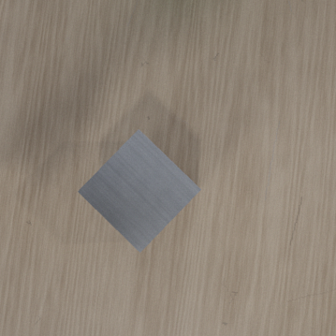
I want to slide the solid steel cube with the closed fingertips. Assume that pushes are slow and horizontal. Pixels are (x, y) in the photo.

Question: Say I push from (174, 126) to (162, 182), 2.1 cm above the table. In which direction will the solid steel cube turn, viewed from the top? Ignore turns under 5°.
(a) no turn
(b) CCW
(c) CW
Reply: c
